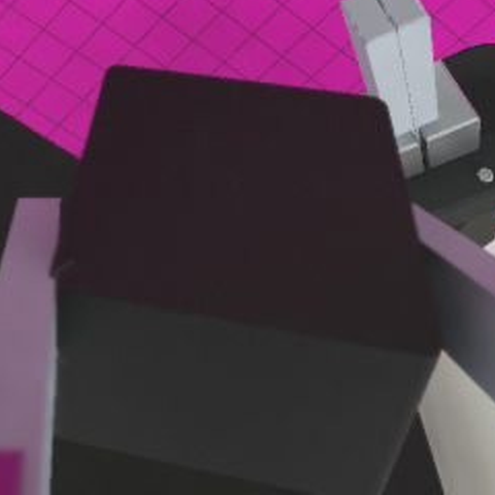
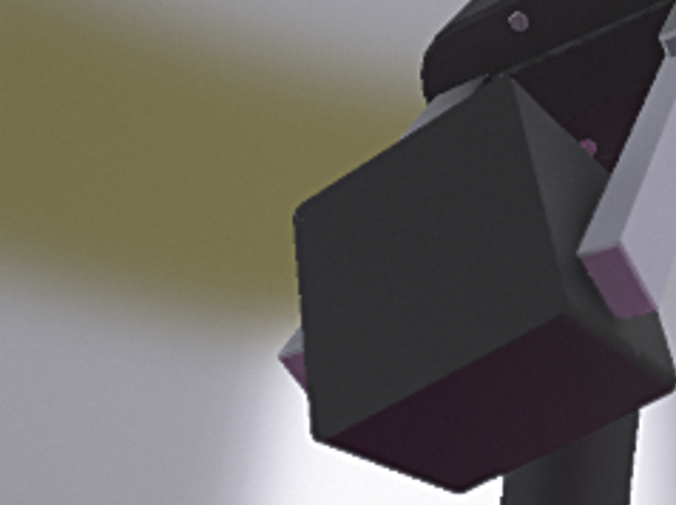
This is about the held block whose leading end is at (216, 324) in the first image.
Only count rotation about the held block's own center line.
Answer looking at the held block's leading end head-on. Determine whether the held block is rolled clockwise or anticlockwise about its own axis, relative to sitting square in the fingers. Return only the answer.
anticlockwise
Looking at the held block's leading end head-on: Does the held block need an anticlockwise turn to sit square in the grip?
no
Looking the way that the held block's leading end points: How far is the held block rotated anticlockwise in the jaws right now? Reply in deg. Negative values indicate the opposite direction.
-12
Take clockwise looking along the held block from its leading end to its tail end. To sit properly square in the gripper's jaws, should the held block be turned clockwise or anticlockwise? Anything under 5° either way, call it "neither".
clockwise
